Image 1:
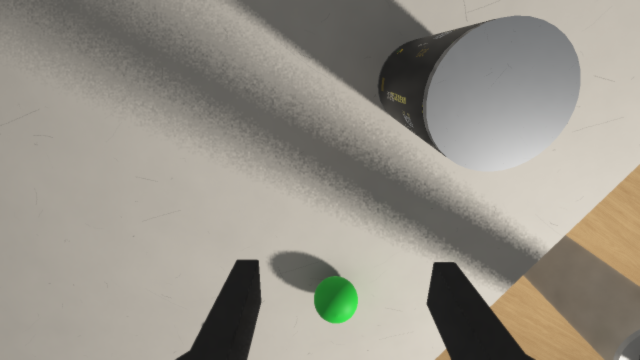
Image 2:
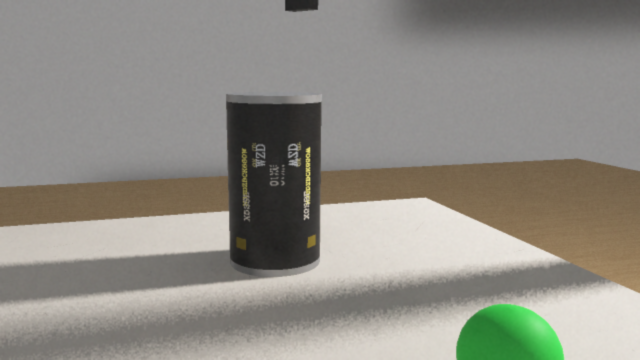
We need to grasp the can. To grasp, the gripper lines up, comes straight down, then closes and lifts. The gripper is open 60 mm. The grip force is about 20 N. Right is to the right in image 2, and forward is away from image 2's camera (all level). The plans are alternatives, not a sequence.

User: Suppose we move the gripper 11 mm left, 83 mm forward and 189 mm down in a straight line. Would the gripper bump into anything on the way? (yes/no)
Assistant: yes

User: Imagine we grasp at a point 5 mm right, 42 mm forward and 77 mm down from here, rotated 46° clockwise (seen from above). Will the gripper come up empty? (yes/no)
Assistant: yes

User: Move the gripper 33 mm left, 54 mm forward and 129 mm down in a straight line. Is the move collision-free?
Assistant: No.

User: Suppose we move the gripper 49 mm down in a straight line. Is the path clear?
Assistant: Yes.
